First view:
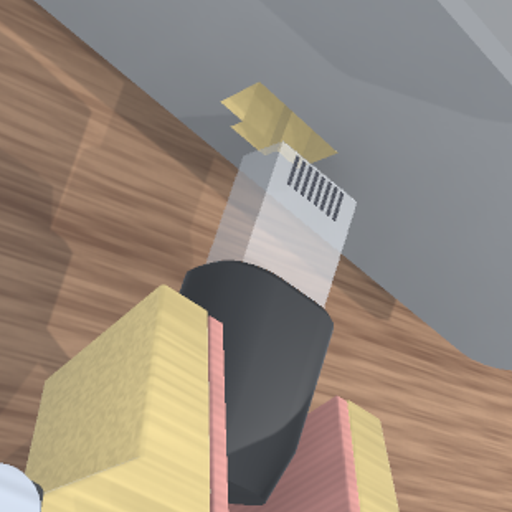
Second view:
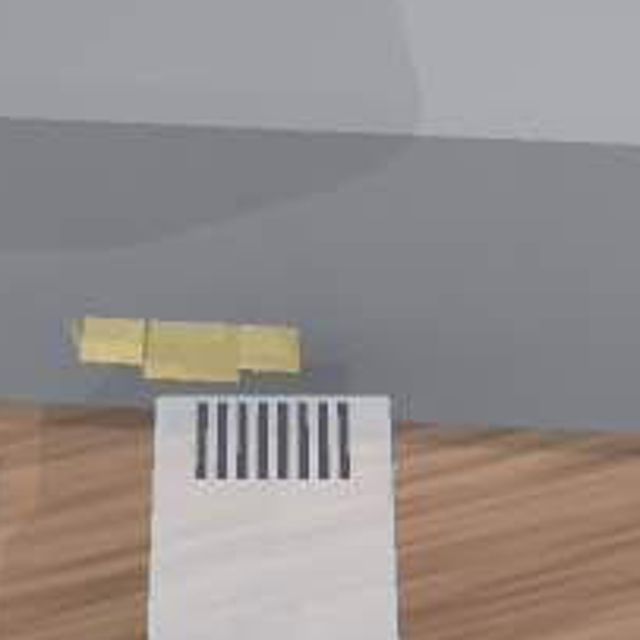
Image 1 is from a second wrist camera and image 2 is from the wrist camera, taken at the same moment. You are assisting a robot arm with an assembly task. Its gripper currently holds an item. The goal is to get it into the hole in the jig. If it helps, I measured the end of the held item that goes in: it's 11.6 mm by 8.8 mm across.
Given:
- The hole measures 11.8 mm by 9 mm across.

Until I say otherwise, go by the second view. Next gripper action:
Swing the item's rear end 3° left, pivoting on its tip. Move the item 4.7 mm left. Then guide it straight in.
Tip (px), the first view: [301, 177]
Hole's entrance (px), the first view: [279, 127]
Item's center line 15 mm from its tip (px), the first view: [261, 298]
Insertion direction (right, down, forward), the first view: [0.29, -0.90, 0.31]
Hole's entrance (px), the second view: [185, 344]
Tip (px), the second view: [272, 411]
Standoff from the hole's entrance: 3.1 mm
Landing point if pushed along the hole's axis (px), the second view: [276, 349]
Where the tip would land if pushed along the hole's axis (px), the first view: [310, 154]
